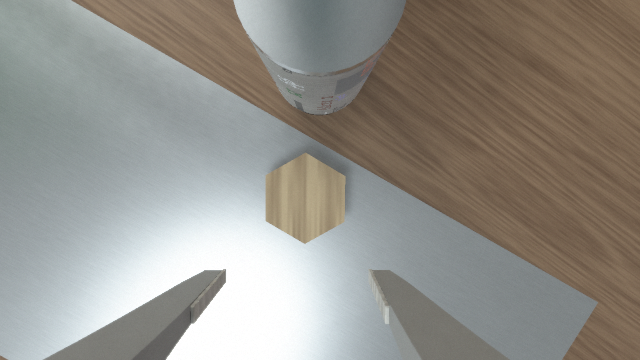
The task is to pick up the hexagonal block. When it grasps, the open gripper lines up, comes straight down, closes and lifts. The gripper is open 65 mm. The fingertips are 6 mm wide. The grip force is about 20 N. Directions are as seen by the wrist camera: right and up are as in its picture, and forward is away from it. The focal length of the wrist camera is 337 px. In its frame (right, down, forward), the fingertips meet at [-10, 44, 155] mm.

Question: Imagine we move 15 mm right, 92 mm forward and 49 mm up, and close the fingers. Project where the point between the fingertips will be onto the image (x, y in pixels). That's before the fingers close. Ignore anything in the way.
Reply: [326, 172]

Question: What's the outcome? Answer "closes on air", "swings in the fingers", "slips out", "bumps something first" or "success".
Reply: bumps something first

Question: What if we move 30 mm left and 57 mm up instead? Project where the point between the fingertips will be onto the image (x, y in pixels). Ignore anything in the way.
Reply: [231, 150]

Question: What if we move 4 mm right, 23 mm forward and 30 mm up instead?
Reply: [307, 206]
